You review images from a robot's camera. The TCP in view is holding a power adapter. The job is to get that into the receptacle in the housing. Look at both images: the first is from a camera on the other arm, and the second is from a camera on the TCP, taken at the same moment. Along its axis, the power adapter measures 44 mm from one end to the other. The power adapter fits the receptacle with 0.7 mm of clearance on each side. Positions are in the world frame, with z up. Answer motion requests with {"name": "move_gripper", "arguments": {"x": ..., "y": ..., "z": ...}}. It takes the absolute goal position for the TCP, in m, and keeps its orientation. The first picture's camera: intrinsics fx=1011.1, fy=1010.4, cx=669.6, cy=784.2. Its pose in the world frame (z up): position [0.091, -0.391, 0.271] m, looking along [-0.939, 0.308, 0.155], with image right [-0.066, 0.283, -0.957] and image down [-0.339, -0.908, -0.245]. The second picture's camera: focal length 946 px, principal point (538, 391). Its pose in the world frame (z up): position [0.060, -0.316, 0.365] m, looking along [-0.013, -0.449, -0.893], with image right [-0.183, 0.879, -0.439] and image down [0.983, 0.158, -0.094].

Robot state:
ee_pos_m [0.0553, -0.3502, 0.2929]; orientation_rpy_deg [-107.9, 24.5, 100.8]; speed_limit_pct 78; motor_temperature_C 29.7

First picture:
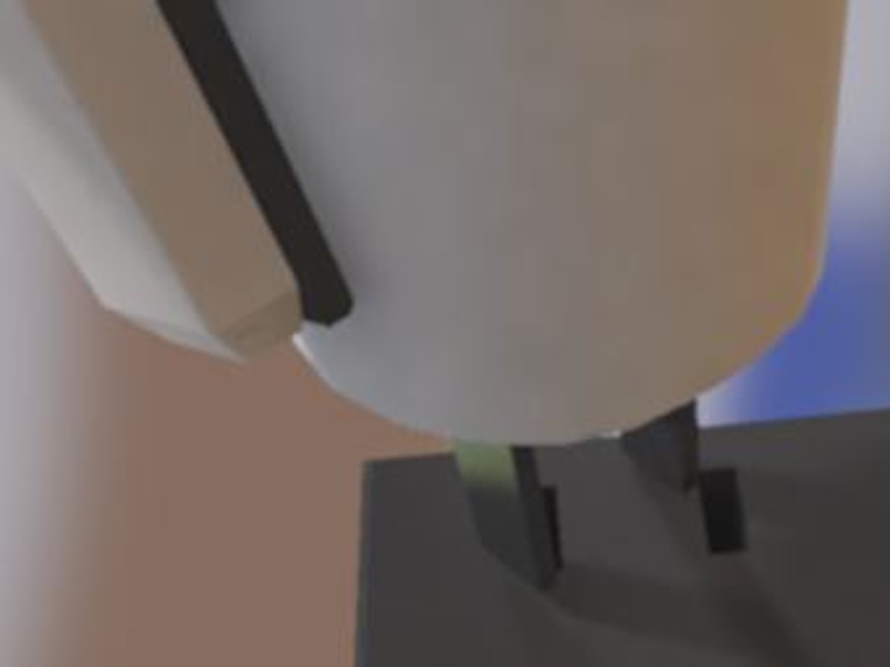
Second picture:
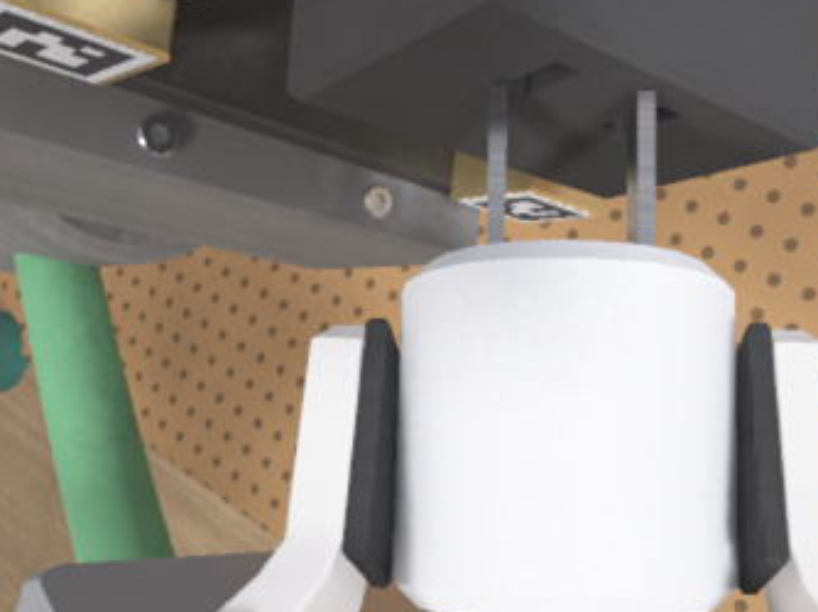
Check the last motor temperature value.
29.7 C
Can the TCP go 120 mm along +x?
{"name": "move_gripper", "arguments": {"x": 0.1753, "y": -0.3502, "z": 0.2929}}
